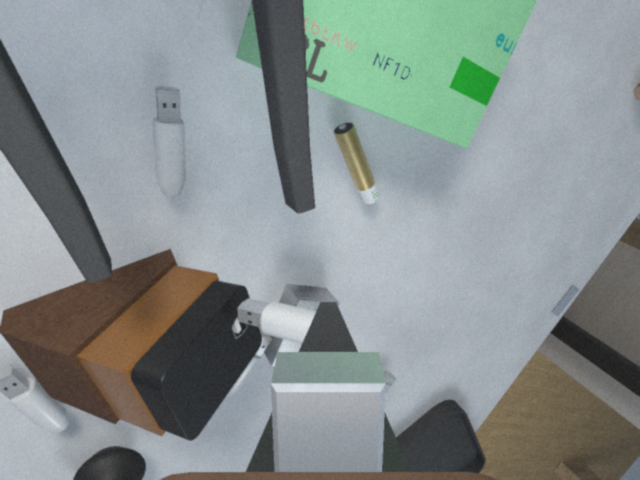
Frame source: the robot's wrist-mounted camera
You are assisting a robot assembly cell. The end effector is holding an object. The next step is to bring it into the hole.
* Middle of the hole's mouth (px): [239, 326]
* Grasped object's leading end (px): [243, 311]
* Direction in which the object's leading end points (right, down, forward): [-0.89, -0.13, 0.44]
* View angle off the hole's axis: 57 degrees
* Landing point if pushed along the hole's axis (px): [234, 308]
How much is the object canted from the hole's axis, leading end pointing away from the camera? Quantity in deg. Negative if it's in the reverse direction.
2
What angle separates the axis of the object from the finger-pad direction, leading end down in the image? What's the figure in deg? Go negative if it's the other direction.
0
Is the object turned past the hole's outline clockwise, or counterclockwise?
clockwise
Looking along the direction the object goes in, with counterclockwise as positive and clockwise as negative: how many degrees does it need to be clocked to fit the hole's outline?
19°
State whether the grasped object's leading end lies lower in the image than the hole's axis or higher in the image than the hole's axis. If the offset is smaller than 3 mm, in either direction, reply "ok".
Higher
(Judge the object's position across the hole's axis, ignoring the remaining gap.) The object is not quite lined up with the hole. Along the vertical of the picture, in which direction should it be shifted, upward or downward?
Downward
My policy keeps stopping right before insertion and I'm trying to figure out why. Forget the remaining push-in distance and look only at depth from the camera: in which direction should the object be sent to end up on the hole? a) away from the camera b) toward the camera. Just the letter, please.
a
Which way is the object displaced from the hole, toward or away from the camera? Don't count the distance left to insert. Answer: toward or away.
toward
